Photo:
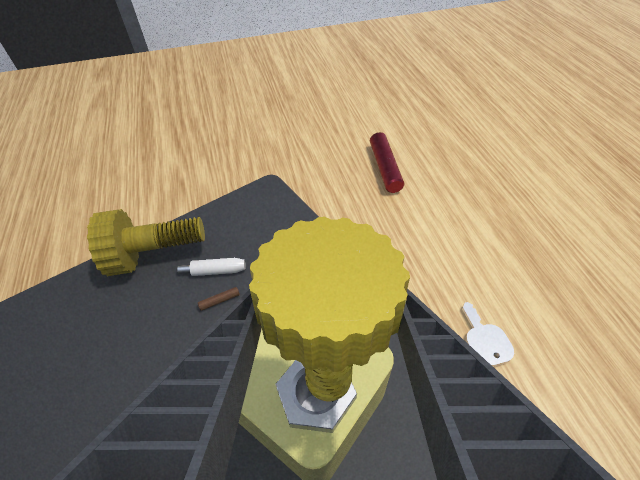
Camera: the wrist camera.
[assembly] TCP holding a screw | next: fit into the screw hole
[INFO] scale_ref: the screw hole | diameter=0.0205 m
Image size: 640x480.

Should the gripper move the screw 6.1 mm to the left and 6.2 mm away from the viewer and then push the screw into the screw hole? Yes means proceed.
No. Swing the screw's rear end 5° toward the viewer, pivoting on its leading end. Then make that move, and guide it straight in.
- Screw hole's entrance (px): [315, 388]
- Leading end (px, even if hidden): [328, 379]
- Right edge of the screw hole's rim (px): [336, 387]
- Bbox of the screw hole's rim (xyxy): [295, 368, 336, 410]
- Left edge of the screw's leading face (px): [307, 380]
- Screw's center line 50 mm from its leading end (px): [328, 313]
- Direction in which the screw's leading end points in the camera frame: [0.01, 0.70, 0.71]
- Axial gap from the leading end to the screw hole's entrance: 27.5 mm
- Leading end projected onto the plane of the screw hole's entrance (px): [328, 400]
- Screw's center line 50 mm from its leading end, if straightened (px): [327, 324]
